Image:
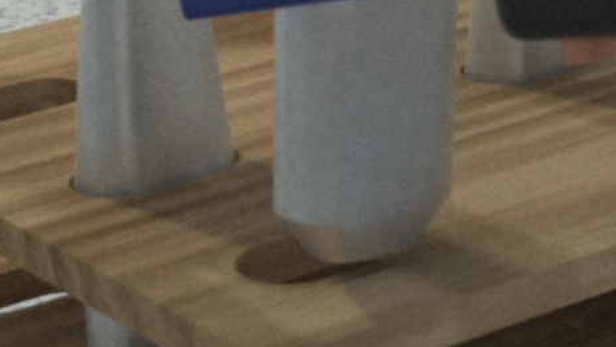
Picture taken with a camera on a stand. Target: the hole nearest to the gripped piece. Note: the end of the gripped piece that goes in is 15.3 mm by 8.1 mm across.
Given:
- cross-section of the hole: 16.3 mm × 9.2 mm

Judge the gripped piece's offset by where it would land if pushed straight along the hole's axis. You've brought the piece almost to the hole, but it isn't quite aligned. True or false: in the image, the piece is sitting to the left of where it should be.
False
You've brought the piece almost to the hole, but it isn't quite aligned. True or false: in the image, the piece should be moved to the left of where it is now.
True
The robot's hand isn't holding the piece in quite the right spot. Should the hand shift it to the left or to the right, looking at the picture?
It should shift it to the left.
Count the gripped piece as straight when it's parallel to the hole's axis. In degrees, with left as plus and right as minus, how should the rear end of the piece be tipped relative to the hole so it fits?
+3°
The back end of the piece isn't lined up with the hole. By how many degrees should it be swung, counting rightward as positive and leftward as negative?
-3°
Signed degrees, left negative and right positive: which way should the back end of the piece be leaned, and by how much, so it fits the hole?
-3°
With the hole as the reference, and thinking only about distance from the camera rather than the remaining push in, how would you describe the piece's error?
Closer to the camera than the target
